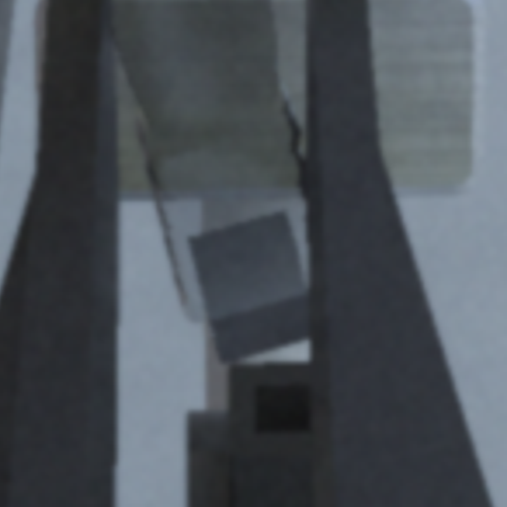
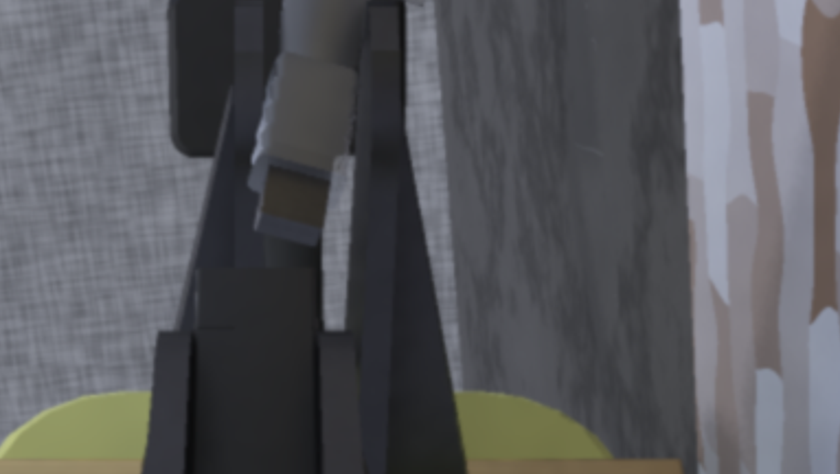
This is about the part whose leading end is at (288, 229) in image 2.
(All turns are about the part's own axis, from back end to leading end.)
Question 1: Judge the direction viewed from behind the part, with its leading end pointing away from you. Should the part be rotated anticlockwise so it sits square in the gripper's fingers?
No

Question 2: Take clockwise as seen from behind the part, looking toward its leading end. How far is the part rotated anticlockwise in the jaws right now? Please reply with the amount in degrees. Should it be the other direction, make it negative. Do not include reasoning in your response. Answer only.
14

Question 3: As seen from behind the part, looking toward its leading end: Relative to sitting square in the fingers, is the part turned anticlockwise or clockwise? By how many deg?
Anticlockwise, 14 degrees
